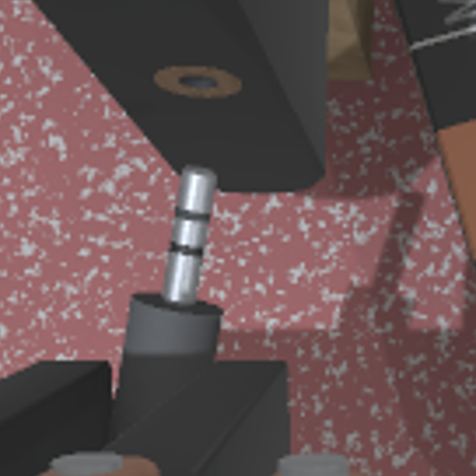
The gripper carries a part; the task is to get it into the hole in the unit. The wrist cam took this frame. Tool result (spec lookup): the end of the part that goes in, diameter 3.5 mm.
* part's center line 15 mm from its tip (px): (176, 312)
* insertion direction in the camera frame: [0.00, -0.99, 0.15]
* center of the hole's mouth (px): (198, 81)
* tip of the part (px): (200, 168)
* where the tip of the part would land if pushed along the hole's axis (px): (203, 81)
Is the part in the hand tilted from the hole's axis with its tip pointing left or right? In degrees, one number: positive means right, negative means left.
7
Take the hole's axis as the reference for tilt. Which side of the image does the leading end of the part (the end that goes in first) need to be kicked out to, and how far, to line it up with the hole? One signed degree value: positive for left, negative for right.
7°
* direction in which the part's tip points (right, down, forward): [0.21, -0.96, -0.20]
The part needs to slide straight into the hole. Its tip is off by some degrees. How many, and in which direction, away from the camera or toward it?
23 degrees, toward the camera.
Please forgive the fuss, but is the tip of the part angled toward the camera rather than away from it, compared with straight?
Yes
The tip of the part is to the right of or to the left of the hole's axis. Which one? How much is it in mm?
right, 0.5 mm
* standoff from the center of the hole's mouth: 9.1 mm
